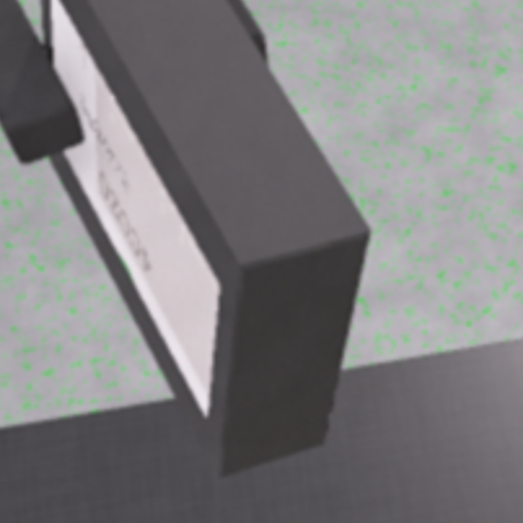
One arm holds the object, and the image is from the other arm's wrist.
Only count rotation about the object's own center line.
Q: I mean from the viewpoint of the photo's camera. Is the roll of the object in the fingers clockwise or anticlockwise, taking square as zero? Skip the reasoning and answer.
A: clockwise
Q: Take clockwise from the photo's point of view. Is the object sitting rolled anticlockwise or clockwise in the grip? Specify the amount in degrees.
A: clockwise, 12°
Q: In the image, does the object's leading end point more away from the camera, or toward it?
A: toward
